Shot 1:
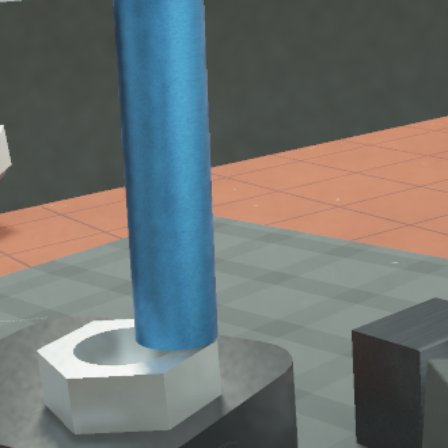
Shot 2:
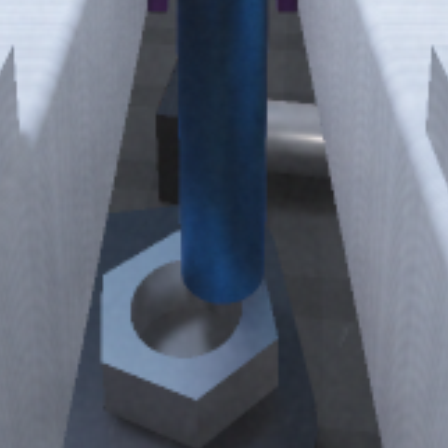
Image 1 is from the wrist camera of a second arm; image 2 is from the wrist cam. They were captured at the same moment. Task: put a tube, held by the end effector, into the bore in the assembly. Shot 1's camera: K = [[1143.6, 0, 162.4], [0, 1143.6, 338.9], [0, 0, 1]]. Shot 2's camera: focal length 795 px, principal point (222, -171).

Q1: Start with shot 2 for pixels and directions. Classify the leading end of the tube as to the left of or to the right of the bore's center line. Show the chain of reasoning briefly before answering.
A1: Lower end at (222, 269), bore at (186, 305)
Gap along the axis ≈ 0.5 mm
Pushed straight in, it lands at (222, 271)
Its miss has a component of 36.9 px right
Scale that way ≈ 6.1 px/mm
Offset = 36.9 / 6.1 = 6.0 mm
Final answer: right
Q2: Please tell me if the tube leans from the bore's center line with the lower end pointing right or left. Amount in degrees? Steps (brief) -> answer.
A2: Lower end at (222, 269)
30 mm back along its center line: (222, 111)
If it were straight, that would be at (220, 117)
The difference has a component of 2.6 px right
At about 6.36 px/mm, that's 2.6 / 6.36 = 0.4 mm
Its top leans asin(0.4 / 30) = 1° that way, so its lower end points left
Final answer: left, 1°
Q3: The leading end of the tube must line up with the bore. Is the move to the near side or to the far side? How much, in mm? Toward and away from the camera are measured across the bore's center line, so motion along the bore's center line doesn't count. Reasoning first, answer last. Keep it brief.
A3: Shot 2: lower end at (222, 269), bore at (186, 305)
Shot 1: lower end at (176, 336), bore at (125, 345)
Let g be the gap along the axis, d the offset away from shot 2's camera, and s the offset to the right in shot 2
s ≈ 6.1 mm
In shot 2 it looks 4.8 mm out along the axis: 0.66 g + 0.75 d - 0.02 s = 4.8
In shot 1 it looks 0.5 mm out along the axis: 0.94 g + 0.24 d - 0.25 s = 0.5
Solving: g = 0.6 mm, d = 6.0 mm
Final answer: near side, 6.0 mm
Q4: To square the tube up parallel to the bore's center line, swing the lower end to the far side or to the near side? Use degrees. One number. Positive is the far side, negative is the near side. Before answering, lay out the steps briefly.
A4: Lower end at (222, 269)
30 mm back along its center line: (222, 111)
If it were straight, that would be at (220, 117)
The difference has a component of 5.9 px to the far side
At about 4.13 px/mm, that's 5.9 / 4.13 = 1.4 mm
Its top leans asin(1.4 / 30) = 3° that way, so its lower end points to the near side
Final answer: 3
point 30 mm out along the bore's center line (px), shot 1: (105, 170)
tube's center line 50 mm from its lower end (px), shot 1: (159, 31)
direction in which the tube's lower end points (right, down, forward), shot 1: [0.06, 0.95, 0.32]
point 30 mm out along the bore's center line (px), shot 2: (181, 149)
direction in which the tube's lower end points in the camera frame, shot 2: [0.00, 0.97, 0.26]
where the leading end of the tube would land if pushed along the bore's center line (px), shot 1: (176, 339)
